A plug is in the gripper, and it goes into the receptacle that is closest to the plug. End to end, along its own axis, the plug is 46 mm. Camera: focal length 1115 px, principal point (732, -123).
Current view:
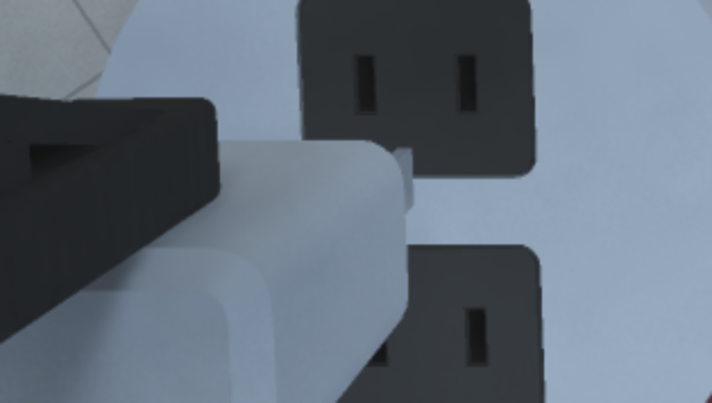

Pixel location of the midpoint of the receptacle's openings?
(415, 84)
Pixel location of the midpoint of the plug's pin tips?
(349, 175)
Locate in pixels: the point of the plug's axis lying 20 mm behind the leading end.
(260, 247)
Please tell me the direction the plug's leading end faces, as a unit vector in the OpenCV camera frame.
[0.06, -0.06, 1.00]
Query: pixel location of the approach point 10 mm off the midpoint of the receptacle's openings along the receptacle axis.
(385, 106)
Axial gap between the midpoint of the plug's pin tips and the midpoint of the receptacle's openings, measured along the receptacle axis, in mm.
17 mm
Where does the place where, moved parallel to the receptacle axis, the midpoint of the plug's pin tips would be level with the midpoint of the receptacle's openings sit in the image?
(404, 131)
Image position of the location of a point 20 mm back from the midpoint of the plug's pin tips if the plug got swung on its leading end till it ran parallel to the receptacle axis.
(261, 248)
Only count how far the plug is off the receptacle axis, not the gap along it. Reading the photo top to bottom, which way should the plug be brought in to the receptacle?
Toward the top
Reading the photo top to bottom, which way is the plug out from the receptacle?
Toward the bottom
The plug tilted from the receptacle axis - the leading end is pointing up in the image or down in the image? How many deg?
0 degrees
